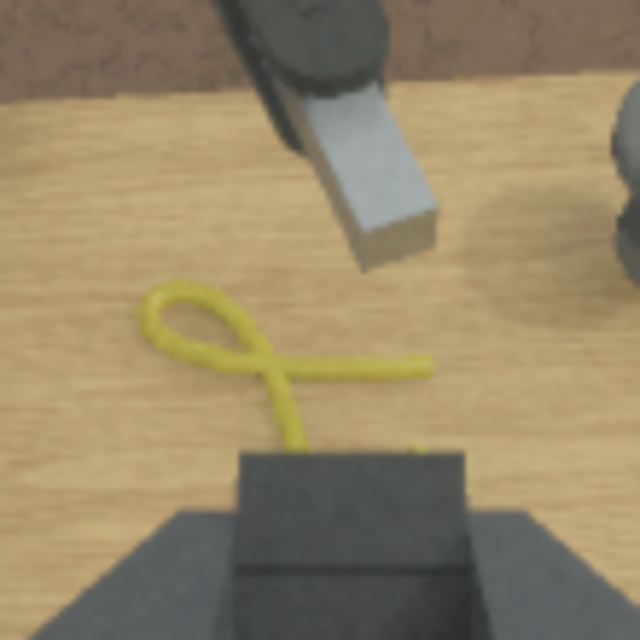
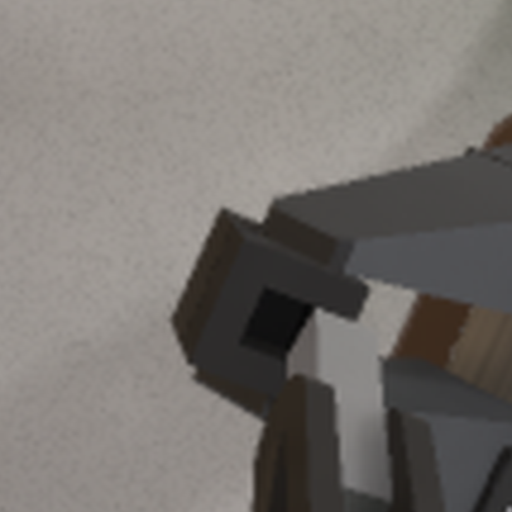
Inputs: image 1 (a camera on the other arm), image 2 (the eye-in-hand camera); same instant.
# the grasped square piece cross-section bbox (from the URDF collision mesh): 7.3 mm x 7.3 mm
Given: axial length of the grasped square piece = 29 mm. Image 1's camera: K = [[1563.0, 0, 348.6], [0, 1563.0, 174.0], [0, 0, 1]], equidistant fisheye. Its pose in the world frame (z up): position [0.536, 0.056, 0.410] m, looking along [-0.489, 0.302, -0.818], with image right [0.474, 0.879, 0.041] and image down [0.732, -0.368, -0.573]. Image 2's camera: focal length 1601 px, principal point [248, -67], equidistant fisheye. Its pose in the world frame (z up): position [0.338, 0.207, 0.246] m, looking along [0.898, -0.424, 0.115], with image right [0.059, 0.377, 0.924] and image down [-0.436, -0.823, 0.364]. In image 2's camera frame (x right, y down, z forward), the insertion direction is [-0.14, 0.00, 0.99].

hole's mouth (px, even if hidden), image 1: [351, 493]
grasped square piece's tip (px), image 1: [399, 240]
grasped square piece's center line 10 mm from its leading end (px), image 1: [358, 155]
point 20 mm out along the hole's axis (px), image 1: [351, 285]
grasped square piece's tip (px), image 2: [331, 344]
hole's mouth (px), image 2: [280, 326]
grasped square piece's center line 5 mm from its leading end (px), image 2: [332, 370]
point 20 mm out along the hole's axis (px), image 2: [309, 368]
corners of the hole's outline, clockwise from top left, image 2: [264, 286], [322, 309], [296, 366], [238, 344]
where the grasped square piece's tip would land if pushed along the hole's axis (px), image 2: [292, 294]
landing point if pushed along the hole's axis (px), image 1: [404, 494]
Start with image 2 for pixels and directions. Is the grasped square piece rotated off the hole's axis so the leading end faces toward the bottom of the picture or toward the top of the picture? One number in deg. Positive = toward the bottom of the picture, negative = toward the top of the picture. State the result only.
-20
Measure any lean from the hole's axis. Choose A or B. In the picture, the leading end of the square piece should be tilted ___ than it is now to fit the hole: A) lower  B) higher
A
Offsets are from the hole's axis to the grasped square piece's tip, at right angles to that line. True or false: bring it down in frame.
True
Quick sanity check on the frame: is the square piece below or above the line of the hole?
Above
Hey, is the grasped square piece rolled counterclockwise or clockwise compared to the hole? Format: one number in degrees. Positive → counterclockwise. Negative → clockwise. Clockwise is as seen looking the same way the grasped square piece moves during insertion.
0
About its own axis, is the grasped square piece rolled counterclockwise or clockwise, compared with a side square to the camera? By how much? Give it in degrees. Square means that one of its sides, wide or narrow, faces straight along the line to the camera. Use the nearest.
29° clockwise
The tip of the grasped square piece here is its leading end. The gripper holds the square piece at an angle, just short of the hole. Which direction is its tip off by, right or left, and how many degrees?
Right, 9 degrees
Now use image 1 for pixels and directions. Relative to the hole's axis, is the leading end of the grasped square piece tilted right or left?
right
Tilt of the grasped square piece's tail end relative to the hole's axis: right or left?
left
